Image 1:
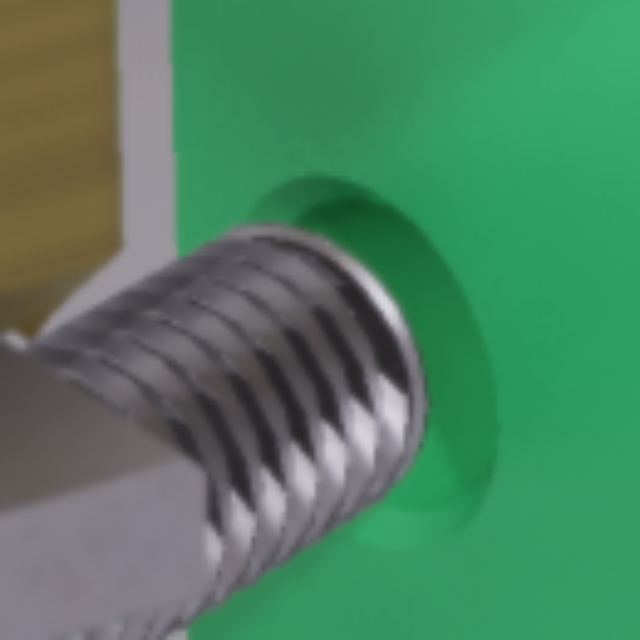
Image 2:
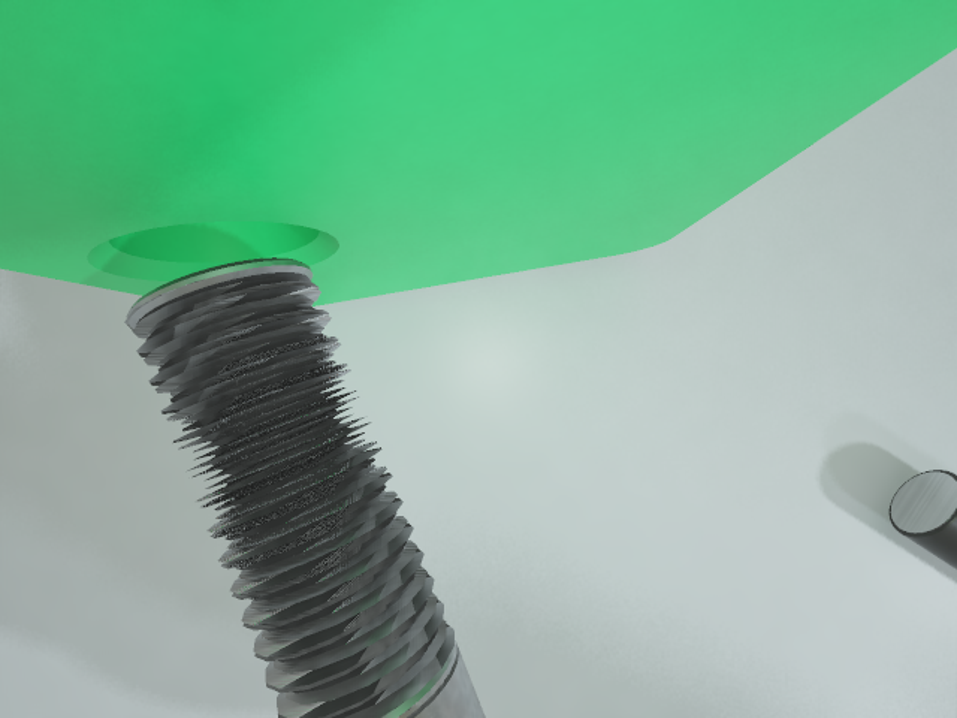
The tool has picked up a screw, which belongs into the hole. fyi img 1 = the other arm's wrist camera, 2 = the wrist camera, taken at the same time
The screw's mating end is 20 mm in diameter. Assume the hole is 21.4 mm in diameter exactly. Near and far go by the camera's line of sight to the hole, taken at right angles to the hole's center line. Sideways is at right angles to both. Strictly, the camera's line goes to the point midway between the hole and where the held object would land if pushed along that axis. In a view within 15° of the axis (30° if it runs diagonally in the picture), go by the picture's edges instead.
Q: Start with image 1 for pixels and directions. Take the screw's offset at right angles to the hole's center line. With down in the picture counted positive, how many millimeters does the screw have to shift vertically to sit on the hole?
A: 1.3 mm
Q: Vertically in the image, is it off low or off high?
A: High
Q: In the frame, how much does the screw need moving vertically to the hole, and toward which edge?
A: 1.3 mm, toward the bottom edge
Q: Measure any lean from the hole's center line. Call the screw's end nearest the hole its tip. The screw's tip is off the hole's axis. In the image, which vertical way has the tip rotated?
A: Up
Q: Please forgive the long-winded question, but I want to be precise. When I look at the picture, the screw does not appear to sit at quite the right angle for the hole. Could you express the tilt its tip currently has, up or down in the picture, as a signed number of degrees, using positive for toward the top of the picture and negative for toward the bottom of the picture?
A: +6.6°
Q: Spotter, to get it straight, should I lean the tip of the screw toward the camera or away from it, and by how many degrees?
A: Toward the camera, 9.9°
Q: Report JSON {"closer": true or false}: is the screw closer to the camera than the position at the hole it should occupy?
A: {"closer": true}
